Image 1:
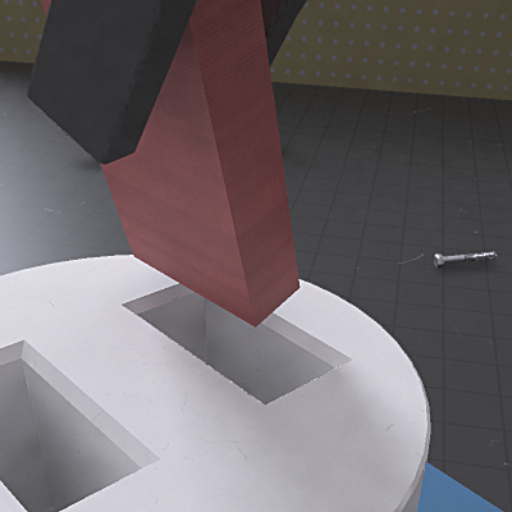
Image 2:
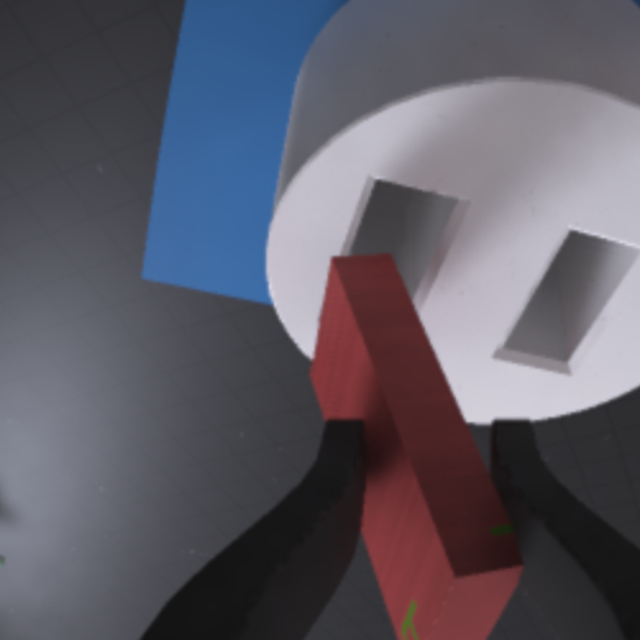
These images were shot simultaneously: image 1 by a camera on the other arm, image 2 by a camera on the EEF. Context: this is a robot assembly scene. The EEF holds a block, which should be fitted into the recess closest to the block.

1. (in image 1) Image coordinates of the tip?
x=213, y=271
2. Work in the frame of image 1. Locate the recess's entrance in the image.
x=231, y=330
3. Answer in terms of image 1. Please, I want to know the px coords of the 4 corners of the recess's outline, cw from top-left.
x=135, y=305, x=204, y=279, x=336, y=358, x=265, y=395
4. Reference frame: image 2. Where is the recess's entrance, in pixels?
x=389, y=264
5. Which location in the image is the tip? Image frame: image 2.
x=348, y=316
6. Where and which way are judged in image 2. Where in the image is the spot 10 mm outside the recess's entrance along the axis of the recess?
x=388, y=298
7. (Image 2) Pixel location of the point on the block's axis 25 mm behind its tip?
x=382, y=406
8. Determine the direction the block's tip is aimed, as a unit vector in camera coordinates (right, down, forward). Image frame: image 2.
[-0.31, -0.75, 0.58]
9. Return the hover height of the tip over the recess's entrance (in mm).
5.7
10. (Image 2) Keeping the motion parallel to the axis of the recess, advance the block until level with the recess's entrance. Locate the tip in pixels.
x=349, y=297
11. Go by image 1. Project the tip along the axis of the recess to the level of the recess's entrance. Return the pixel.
x=214, y=297
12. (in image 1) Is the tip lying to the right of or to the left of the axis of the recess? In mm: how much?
3.1 mm left
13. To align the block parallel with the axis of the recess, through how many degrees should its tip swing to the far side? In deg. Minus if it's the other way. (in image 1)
-15
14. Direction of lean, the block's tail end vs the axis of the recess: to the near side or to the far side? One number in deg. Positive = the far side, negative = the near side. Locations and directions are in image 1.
-15
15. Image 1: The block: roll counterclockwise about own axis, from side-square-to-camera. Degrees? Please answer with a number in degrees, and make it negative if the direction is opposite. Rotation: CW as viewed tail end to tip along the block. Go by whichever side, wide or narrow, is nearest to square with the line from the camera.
+35
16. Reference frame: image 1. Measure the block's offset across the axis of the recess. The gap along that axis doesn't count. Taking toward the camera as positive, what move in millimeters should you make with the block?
12.5 mm
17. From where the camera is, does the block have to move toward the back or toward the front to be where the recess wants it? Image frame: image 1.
front
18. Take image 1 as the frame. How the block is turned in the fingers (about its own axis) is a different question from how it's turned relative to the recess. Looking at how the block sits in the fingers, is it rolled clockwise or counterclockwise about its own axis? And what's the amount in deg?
12° clockwise
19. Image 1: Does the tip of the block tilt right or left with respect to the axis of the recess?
right
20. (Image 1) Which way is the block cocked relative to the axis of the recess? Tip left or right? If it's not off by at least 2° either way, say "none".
right
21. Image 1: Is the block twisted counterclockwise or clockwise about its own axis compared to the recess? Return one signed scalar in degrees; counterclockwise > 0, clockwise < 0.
+5
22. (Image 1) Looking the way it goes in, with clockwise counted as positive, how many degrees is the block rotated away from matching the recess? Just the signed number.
-5
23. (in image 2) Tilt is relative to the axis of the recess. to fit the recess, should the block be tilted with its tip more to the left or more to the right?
right
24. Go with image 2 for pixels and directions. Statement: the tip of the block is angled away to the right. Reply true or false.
false
